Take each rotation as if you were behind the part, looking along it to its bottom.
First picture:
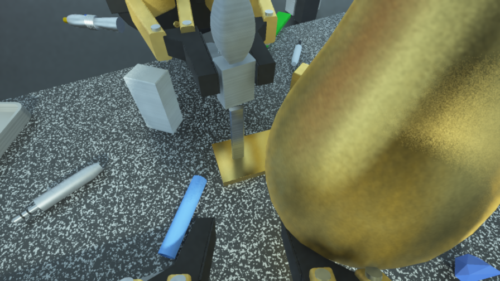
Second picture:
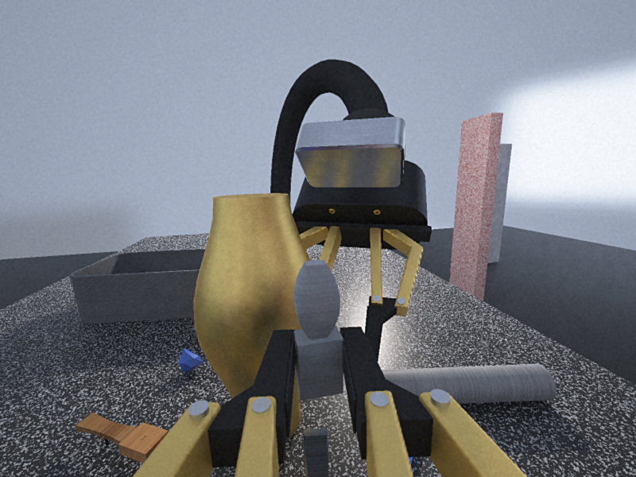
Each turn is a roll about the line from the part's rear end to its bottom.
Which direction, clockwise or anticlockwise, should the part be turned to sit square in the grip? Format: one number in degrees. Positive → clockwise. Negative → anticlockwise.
10

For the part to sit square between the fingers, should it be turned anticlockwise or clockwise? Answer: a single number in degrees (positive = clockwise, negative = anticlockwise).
10
